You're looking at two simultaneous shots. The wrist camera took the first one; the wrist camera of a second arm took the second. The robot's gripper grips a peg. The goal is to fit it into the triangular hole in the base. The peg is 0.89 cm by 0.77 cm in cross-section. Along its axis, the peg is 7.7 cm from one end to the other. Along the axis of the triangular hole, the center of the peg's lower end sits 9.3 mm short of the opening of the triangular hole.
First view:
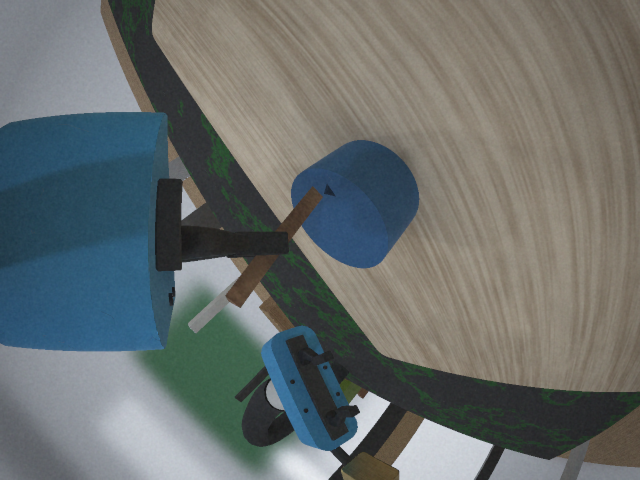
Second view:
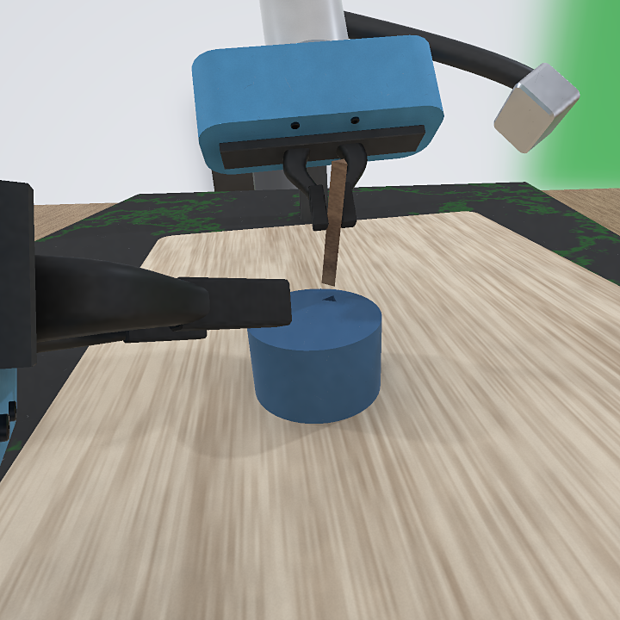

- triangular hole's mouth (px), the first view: (328, 191)
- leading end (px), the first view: (315, 192)
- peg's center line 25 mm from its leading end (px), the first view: (292, 221)
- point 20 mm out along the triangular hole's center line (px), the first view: (307, 208)
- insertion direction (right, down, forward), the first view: [0.63, -0.61, 0.49]
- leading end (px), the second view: (329, 282)
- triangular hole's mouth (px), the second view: (330, 298)
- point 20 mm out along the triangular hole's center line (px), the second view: (329, 269)
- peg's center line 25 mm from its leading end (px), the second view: (332, 247)
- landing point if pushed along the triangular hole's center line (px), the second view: (330, 296)
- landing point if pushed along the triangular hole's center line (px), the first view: (325, 185)

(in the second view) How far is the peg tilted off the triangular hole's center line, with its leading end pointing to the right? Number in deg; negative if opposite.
-6

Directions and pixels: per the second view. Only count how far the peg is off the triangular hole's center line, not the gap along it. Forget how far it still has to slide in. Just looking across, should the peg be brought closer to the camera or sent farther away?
closer

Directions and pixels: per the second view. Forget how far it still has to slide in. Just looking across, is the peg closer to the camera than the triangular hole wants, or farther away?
farther away

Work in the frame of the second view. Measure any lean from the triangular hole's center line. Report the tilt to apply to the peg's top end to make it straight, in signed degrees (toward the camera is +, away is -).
-9°

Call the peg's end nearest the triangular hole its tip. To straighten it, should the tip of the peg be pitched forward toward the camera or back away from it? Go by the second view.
The tip should be pitched forward toward the camera.
